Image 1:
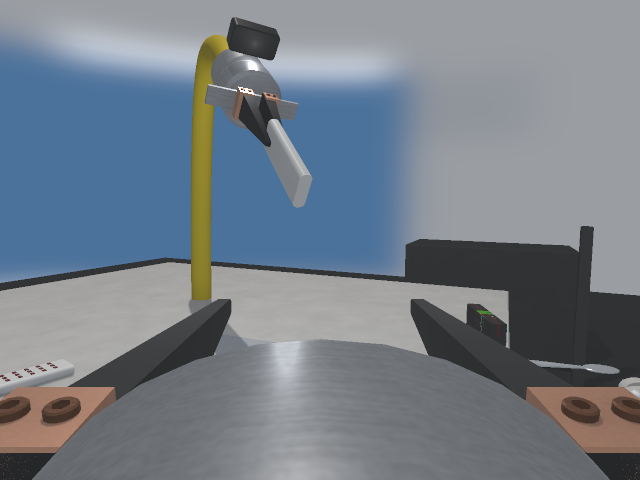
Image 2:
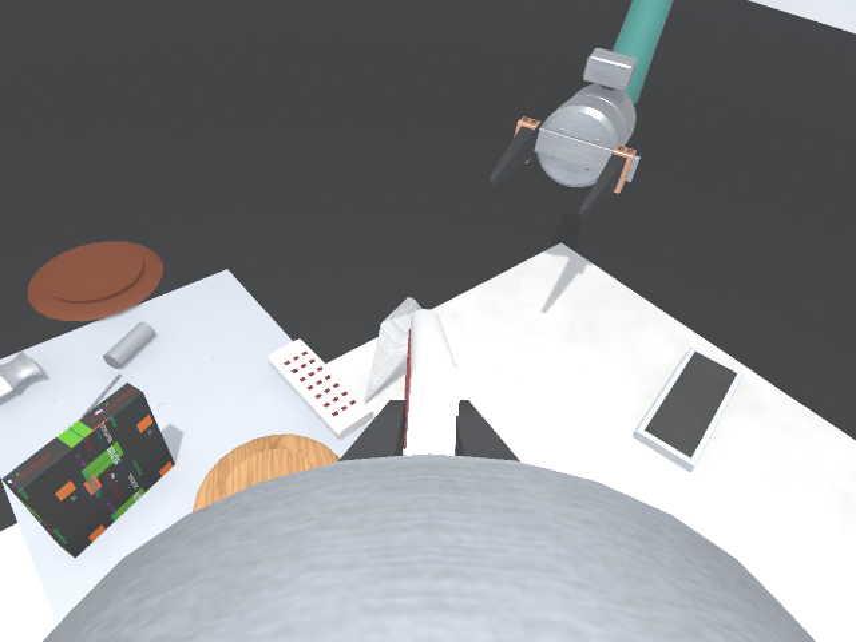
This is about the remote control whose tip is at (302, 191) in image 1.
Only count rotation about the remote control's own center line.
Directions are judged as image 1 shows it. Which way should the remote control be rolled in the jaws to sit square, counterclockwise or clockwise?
Clockwise
